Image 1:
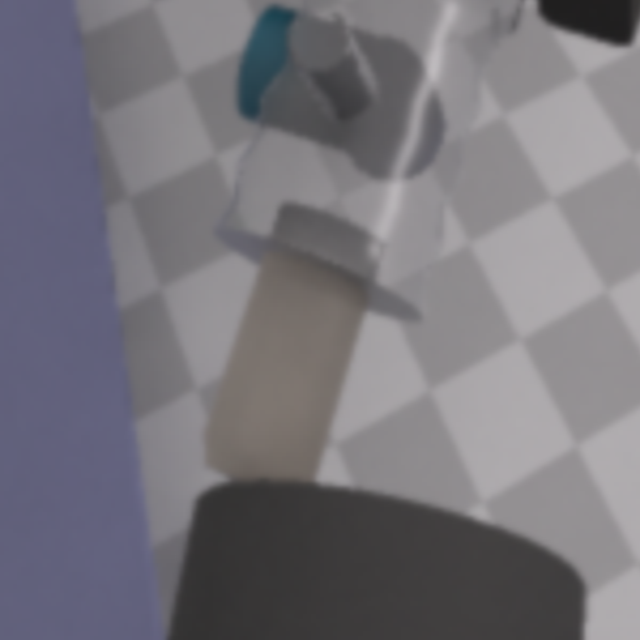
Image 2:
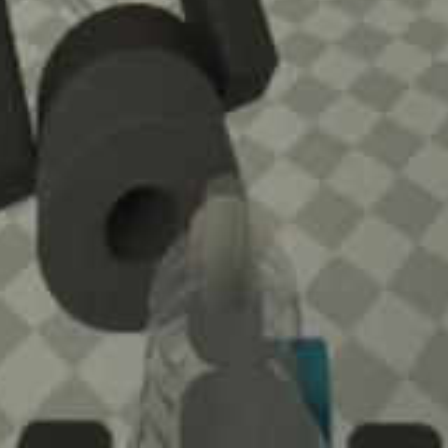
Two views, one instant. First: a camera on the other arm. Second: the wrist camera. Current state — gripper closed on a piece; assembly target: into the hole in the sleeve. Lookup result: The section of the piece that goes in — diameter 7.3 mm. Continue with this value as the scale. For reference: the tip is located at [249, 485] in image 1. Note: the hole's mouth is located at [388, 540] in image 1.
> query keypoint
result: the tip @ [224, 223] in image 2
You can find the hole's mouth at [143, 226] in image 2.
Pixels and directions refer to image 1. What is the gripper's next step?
Swing the piece's tail end 9° left and 8° away from the camera, pivoting on its tip. Move the piece 8.4 mm right and 1.6 mm toward the camera. Then push it straight in.
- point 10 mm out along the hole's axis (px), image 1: [412, 344]
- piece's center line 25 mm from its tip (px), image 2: [225, 420]
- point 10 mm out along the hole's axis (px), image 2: [154, 304]
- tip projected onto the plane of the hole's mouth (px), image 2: [222, 214]
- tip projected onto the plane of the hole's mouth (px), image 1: [244, 513]
